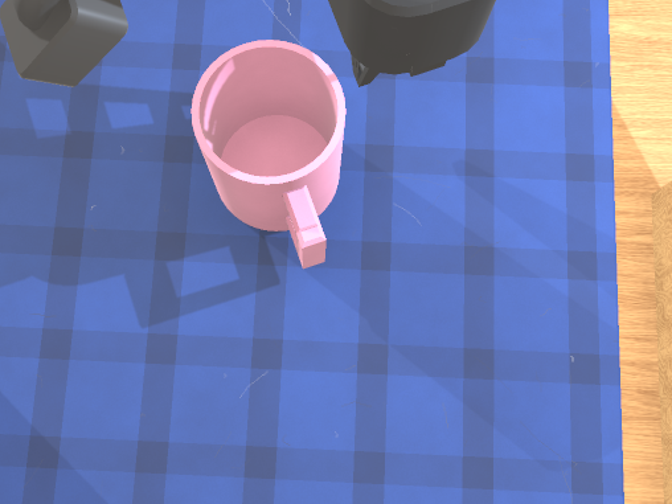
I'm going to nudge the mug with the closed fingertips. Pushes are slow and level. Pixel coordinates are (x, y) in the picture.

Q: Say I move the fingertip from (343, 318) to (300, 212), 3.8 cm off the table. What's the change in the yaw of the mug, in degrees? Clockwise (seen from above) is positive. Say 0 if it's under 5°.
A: 0
